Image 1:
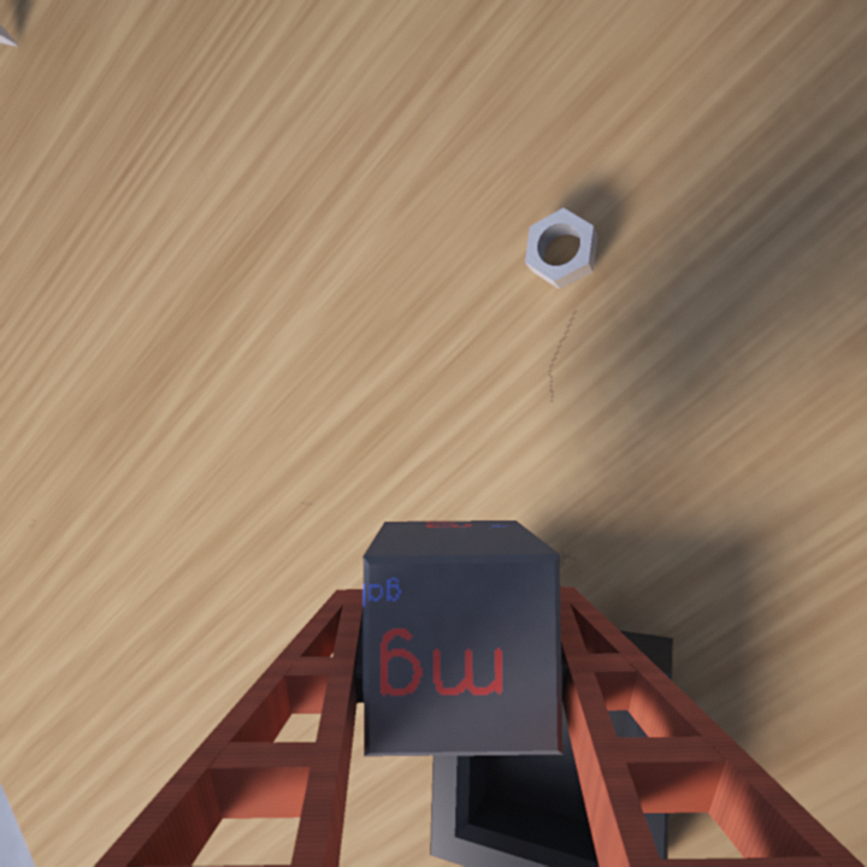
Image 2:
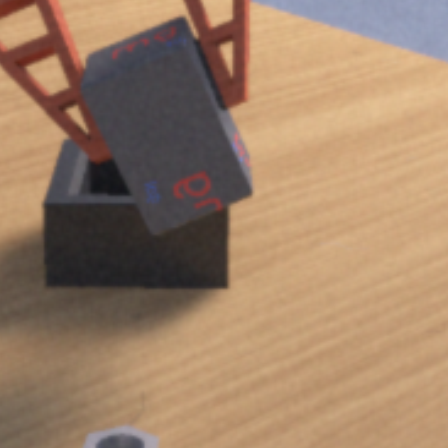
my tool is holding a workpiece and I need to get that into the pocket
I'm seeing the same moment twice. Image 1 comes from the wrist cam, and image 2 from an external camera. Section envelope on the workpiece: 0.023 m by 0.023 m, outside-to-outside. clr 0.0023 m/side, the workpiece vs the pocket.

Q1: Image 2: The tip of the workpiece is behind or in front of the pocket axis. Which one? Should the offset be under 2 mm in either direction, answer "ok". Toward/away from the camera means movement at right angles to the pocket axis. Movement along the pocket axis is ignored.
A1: in front
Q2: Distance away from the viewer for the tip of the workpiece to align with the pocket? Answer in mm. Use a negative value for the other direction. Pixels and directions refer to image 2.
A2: +32.7
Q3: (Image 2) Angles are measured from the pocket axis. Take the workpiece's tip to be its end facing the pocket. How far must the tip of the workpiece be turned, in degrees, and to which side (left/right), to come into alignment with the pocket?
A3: 24 degrees, left
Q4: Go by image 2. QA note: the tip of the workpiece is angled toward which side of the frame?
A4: Right
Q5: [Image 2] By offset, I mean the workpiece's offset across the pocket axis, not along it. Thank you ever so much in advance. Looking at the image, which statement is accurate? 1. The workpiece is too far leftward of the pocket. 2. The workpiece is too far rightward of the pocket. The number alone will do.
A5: 2
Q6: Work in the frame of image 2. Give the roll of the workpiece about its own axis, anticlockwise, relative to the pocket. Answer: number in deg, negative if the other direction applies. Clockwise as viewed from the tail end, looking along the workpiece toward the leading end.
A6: +2
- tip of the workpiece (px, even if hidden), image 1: (450, 585)
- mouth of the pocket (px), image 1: (540, 772)
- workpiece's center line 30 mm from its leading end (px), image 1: (460, 640)
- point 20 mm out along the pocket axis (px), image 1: (508, 842)
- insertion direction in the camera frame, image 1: [0.39, 0.03, 0.92]
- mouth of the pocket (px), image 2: (141, 169)
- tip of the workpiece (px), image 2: (203, 196)
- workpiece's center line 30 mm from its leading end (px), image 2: (144, 73)
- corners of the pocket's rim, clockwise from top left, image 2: (88, 148), (202, 149), (198, 192), (76, 191)
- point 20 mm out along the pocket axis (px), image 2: (140, 89)
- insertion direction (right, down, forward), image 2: [-0.04, 0.93, 0.38]
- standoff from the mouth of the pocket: 6.8 mm
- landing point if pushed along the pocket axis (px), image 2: (203, 225)
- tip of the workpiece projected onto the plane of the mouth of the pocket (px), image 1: (464, 578)
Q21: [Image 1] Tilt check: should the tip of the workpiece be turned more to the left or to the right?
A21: right
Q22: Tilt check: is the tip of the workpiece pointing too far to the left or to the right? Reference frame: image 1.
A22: left
